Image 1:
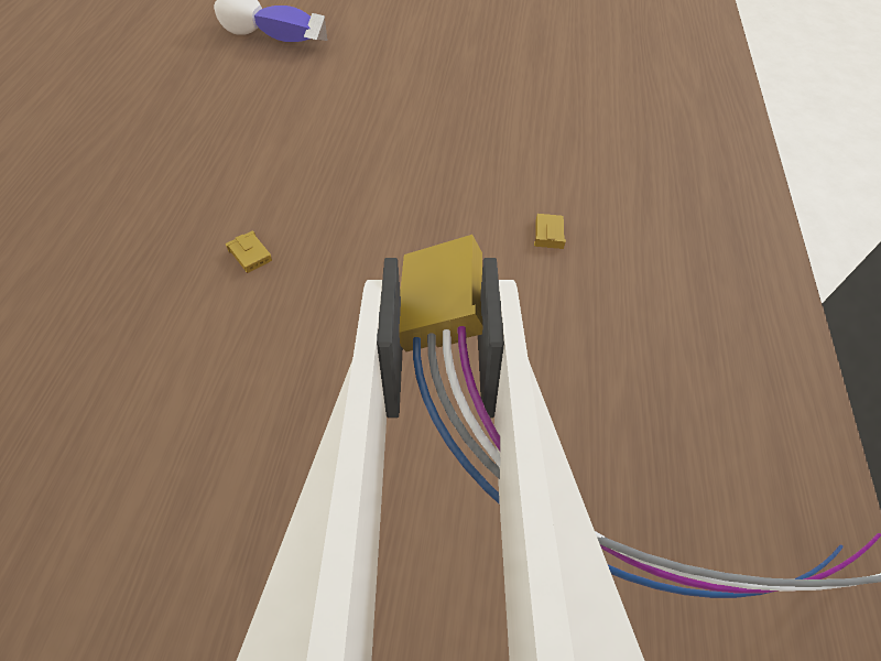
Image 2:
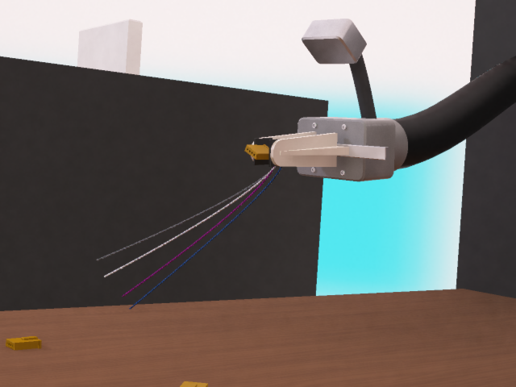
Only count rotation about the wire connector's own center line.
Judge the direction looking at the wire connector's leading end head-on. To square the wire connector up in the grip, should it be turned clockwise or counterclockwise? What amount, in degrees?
24° counterclockwise
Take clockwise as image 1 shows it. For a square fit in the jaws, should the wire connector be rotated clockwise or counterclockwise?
Clockwise
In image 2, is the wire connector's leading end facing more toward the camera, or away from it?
Toward
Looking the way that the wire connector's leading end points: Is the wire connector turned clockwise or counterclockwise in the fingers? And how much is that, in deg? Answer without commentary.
24° counterclockwise
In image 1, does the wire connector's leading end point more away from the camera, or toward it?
Away
